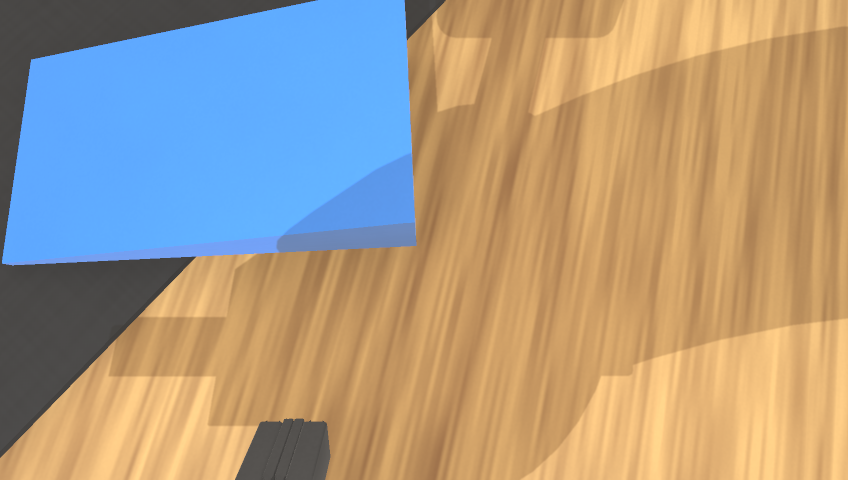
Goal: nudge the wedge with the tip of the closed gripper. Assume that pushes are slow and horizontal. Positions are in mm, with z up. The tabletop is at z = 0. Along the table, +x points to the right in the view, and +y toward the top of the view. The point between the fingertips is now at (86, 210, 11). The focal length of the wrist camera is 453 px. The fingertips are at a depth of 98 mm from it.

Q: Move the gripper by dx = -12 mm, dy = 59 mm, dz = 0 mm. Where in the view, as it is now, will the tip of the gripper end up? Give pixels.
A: (263, 178)

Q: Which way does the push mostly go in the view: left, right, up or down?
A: up

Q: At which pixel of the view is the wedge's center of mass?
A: (259, 136)

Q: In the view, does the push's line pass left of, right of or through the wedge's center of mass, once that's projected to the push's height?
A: Through it

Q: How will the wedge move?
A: It slides along with almost no turn.
